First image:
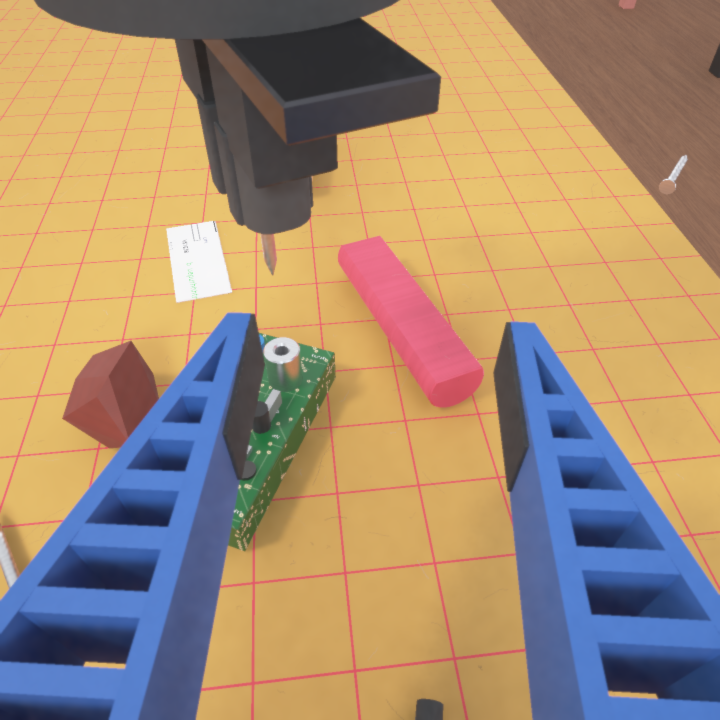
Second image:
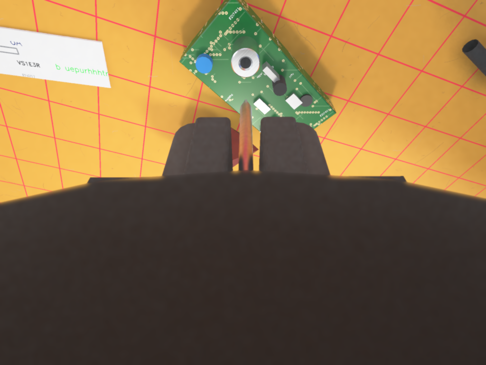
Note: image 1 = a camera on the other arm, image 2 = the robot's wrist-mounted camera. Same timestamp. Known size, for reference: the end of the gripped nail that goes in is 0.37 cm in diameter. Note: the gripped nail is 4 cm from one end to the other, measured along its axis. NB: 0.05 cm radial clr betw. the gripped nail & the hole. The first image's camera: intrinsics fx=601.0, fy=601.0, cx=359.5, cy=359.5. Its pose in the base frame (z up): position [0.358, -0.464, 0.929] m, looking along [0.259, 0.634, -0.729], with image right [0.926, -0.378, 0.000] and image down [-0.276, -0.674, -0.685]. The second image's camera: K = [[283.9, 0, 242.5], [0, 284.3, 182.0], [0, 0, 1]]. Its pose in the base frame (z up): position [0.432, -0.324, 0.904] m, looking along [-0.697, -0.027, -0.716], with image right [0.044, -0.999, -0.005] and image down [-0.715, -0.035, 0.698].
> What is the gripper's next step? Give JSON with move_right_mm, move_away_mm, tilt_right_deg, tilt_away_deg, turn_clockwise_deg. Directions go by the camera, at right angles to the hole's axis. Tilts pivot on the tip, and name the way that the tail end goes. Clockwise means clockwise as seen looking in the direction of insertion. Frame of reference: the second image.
{"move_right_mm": 0.0, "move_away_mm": 0.4, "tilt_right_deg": 0, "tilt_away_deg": 0, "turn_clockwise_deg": 0}
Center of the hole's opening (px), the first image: (281, 349)
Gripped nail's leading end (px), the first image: (272, 274)
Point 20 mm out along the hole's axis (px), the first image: (275, 303)
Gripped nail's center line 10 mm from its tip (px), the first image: (268, 246)
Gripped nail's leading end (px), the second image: (245, 100)
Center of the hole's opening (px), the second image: (245, 63)
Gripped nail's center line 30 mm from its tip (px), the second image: (245, 158)
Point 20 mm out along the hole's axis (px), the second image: (245, 85)
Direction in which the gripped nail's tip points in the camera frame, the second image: [0.01, -0.70, 0.72]
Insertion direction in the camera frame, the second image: [0.00, -0.70, 0.72]
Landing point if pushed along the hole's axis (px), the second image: (245, 62)
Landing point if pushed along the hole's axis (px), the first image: (282, 349)
